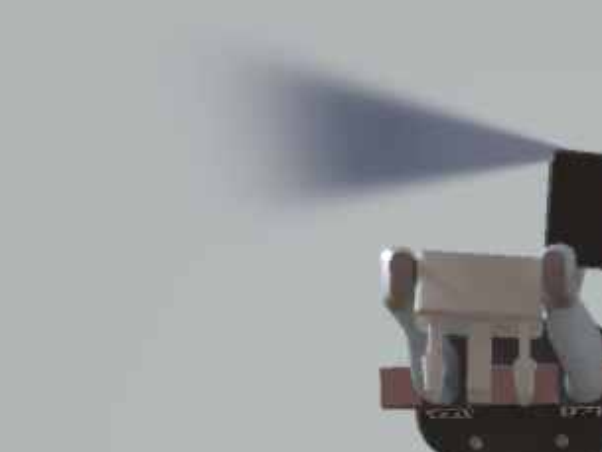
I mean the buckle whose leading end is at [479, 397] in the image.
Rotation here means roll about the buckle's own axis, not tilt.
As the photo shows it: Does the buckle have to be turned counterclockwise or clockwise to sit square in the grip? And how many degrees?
counterclockwise, 6 deg
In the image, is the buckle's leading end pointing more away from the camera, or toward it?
toward
